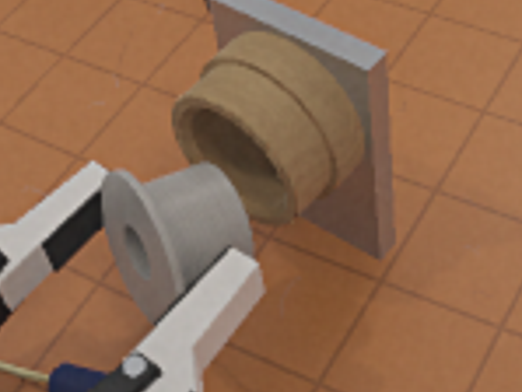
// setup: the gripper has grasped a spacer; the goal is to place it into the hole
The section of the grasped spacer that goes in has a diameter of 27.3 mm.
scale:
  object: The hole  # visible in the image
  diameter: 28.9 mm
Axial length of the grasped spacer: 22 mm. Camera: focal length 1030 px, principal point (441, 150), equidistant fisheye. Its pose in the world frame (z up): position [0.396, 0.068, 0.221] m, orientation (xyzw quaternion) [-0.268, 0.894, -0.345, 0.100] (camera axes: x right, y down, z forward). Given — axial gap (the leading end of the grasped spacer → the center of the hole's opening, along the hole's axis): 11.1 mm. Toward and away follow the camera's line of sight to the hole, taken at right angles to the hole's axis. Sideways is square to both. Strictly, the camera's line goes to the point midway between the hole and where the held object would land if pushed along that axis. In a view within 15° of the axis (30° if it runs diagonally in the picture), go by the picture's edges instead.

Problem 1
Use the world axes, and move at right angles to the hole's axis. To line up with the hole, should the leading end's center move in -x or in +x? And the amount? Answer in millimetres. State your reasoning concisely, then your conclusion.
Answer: Move down in the image ≈ -7.5 mm, along [-0.83, 0.00, -0.56]
Move away from the camera ≈ -0.8 mm, along [0.56, 0.00, -0.83]
x: -7.5 × -0.83 + -0.8 × 0.56 = 5.8 mm
Answer: +x, 5.8 mm
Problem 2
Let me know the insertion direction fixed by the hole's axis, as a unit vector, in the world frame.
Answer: [0.00, -1.00, 0.00]
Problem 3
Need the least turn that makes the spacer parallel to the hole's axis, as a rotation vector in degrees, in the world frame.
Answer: [-13, 0, 18]
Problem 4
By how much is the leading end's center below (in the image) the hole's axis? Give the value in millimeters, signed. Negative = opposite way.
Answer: 7.5
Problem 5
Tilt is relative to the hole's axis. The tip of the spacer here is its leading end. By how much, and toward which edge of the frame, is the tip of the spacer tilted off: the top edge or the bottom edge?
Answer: 22° toward the bottom edge
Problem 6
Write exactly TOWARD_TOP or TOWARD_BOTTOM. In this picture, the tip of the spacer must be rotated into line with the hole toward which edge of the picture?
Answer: TOWARD_TOP
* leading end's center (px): (222, 219)
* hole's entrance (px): (231, 164)
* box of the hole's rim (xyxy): [185, 114, 280, 211]
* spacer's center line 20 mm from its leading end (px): (144, 250)
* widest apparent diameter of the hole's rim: 125 px
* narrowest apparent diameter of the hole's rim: 54 px
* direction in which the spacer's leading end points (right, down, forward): [0.76, -0.30, 0.58]
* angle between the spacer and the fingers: 22°
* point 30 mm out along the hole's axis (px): (143, 250)
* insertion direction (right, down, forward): [0.55, -0.62, 0.56]
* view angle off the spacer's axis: 67°
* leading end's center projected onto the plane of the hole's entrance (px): (253, 188)
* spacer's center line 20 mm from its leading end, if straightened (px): (163, 279)
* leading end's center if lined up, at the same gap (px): (199, 195)
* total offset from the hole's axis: 7.5 mm
